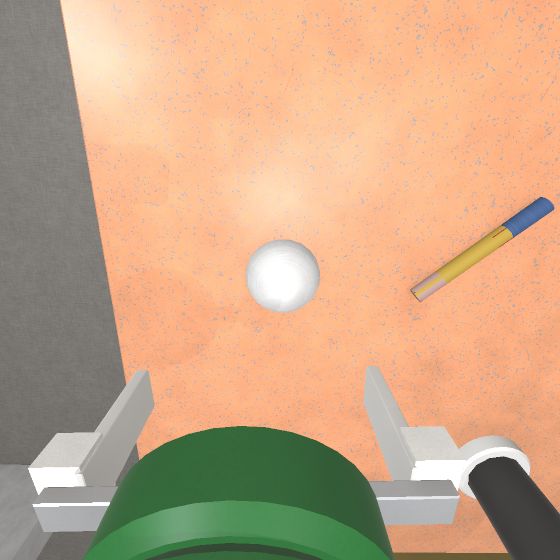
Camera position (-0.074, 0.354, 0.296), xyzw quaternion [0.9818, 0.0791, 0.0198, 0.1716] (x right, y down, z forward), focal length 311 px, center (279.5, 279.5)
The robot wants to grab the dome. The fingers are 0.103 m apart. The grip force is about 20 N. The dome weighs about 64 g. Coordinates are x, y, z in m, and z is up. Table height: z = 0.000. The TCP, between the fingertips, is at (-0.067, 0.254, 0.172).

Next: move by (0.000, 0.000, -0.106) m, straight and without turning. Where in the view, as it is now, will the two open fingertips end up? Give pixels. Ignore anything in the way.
(201, 300) and (329, 298)

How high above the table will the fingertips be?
0.066 m

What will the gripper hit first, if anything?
Nothing

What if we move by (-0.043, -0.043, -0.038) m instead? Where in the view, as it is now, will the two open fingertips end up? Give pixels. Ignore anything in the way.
(104, 394) and (266, 392)

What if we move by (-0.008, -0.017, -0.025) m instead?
(153, 381) and (331, 378)

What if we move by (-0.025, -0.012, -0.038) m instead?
(132, 357) and (302, 354)

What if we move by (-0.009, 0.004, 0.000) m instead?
(133, 378) and (349, 374)

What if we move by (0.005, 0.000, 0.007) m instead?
(156, 399) and (378, 395)

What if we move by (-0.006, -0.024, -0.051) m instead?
(171, 365) and (326, 362)

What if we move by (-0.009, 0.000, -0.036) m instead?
(160, 345) and (333, 342)

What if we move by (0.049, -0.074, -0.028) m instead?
(240, 460) and (396, 457)
